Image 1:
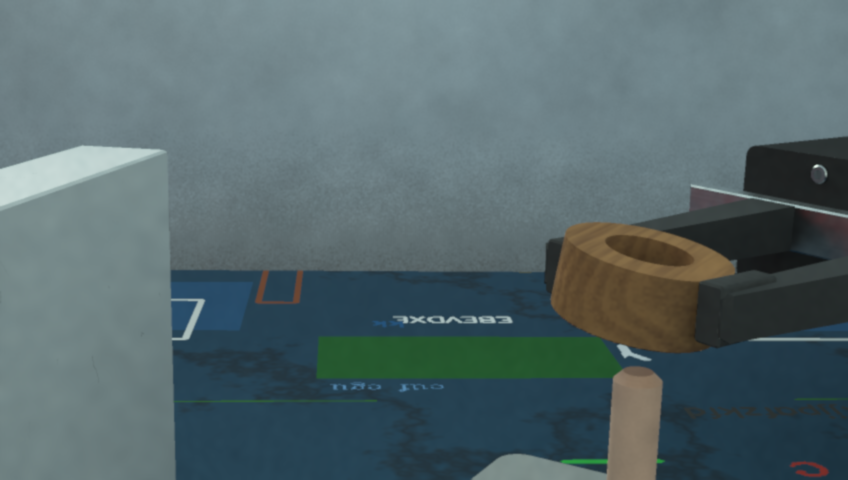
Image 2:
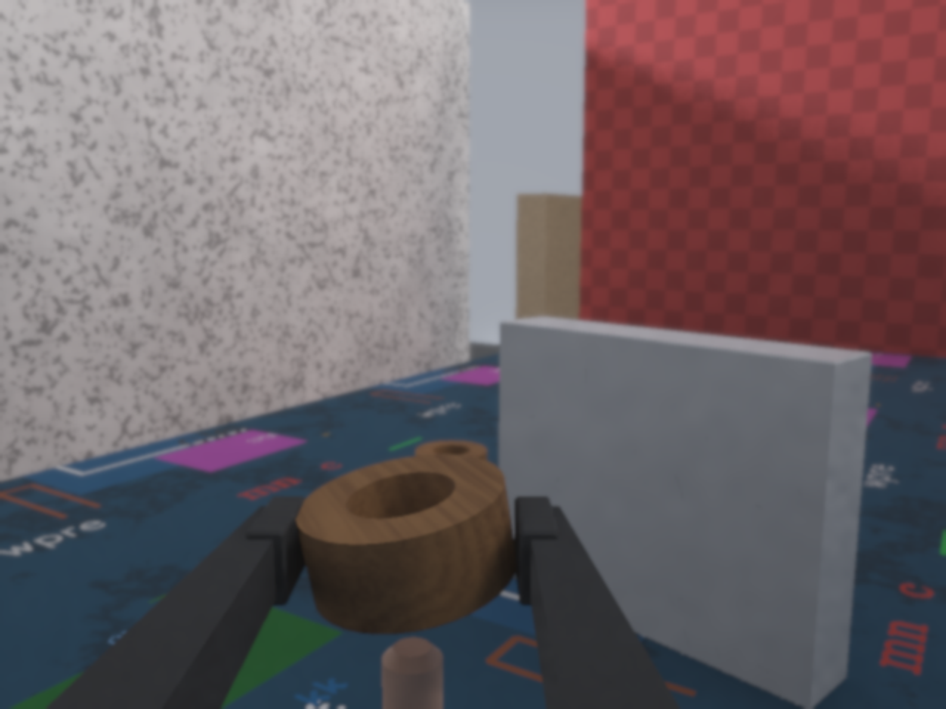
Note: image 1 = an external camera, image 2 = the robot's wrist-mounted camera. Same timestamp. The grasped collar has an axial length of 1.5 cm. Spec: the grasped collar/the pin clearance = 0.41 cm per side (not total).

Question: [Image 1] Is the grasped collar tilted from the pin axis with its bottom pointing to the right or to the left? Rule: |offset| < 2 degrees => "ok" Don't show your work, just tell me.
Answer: Left

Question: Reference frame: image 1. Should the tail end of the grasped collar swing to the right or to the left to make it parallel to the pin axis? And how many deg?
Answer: 9 degrees left

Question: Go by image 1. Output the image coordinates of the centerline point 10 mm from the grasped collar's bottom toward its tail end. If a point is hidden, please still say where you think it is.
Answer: [643, 274]

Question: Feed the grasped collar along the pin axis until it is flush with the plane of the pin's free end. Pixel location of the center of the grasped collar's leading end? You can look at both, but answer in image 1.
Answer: [629, 372]

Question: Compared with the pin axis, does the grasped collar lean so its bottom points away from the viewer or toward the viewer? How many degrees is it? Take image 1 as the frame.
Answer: 3 degrees away

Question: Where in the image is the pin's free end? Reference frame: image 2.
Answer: [412, 647]

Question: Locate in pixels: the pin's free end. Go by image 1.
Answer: [638, 371]

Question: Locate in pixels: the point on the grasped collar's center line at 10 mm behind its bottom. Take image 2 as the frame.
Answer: [406, 523]

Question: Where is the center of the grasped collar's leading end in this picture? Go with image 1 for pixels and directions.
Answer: [632, 318]

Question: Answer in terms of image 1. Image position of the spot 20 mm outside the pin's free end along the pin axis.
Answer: [644, 281]

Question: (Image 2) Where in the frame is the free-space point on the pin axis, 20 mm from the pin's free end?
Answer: [410, 537]

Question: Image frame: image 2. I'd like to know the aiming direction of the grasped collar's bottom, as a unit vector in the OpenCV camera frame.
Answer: [0.15, 0.96, 0.23]

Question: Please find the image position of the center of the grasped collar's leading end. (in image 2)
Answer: [416, 576]

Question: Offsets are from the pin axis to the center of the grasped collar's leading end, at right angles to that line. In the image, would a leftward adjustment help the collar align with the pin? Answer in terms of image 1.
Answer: No

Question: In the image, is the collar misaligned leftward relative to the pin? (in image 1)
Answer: Yes

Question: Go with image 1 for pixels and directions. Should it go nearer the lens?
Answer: No

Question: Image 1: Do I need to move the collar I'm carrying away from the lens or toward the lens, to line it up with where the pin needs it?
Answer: I need to move it away from the lens.

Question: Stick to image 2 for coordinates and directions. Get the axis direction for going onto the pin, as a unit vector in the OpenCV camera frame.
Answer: [0.00, 0.99, 0.16]

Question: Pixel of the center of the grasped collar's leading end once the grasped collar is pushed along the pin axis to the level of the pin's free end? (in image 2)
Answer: [417, 640]
